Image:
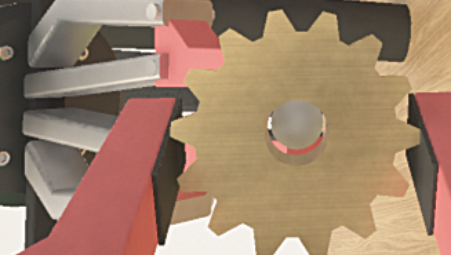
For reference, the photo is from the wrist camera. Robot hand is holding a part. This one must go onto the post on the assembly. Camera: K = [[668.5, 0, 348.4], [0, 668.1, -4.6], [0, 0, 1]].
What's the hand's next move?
It's lined up and straight, so push it straight on.
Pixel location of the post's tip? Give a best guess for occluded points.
(296, 122)
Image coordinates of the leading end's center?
(296, 125)
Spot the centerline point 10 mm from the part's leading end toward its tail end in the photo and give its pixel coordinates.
(297, 131)
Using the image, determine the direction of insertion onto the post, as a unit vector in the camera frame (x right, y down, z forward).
[-0.08, 0.11, 0.99]
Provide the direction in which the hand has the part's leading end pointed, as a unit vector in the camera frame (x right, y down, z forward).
[-0.08, 0.11, 0.99]
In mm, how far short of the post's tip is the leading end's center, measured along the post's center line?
Can't tell exactly from nearly end-on: roughly 2 to 16 mm. A side view would help.
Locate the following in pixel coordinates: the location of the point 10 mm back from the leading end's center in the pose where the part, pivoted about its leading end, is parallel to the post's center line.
(297, 131)
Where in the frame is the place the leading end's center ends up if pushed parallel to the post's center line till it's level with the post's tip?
(296, 122)
